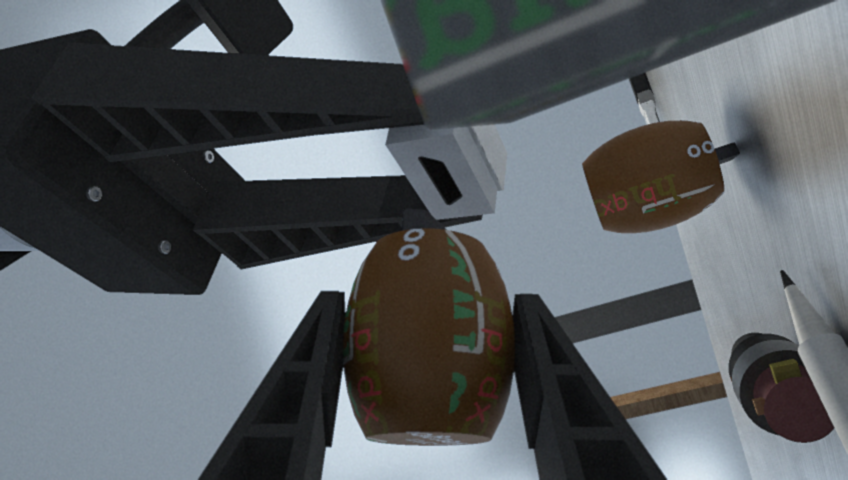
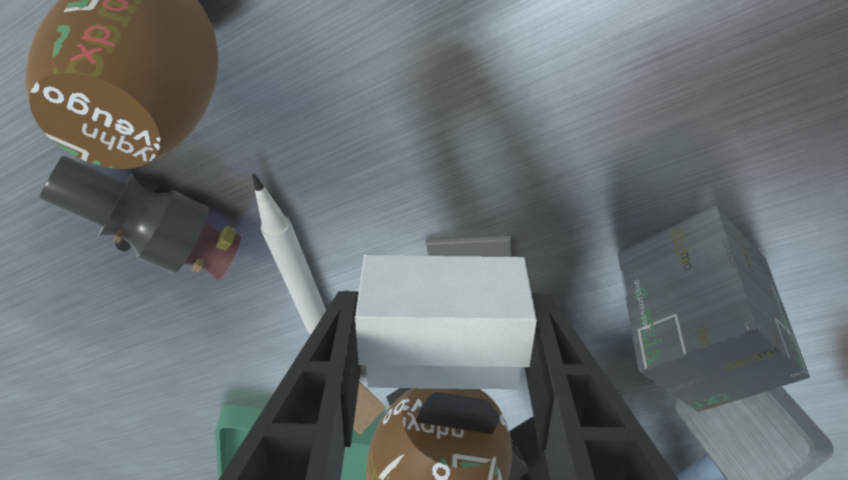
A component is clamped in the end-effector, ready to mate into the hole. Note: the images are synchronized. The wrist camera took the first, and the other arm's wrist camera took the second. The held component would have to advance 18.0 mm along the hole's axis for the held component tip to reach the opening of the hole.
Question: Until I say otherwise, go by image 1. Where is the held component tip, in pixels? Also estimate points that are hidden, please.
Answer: (429, 222)

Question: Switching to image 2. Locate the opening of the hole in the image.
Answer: (442, 358)

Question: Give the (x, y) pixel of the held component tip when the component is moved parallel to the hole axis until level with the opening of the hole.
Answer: (464, 356)

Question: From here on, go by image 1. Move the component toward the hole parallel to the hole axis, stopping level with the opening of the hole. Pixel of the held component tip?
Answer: (438, 168)

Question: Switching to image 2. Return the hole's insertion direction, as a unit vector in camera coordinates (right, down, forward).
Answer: [0.01, -0.80, -0.60]

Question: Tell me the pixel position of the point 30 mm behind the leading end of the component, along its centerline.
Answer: (438, 462)

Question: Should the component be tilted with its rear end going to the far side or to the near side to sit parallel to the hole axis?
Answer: Near side

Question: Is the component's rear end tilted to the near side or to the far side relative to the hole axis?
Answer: Far side

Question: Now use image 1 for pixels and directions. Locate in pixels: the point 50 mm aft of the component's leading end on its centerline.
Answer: (428, 421)

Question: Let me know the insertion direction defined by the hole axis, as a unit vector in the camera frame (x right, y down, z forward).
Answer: [0.14, -0.85, 0.51]

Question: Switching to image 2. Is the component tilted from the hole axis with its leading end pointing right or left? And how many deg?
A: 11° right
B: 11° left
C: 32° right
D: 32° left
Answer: A

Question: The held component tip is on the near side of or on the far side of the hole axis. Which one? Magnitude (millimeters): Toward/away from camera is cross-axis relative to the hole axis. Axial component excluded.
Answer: Far side, 1.4 mm

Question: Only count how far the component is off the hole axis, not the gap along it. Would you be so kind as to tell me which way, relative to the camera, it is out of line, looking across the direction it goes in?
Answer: Away from the camera

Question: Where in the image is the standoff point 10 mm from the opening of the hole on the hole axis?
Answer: (441, 385)

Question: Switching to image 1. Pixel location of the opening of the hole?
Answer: (442, 181)

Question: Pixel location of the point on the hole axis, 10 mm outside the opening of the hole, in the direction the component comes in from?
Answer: (438, 210)

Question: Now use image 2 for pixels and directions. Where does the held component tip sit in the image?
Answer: (461, 403)

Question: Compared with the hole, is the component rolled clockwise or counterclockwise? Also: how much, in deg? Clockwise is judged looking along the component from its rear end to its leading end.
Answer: Counterclockwise, 2°

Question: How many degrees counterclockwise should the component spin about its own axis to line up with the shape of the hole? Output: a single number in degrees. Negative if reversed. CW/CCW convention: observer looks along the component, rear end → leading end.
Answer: -2

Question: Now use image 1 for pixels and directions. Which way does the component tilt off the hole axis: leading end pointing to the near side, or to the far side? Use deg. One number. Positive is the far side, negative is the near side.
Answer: -8

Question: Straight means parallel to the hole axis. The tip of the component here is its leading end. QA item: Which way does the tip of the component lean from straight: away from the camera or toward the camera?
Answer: The tip leans 8° toward the camera.

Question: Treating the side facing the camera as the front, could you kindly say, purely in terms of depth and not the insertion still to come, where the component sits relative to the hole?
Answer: In front of it

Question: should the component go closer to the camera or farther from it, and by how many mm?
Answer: farther from the camera, 5.6 mm
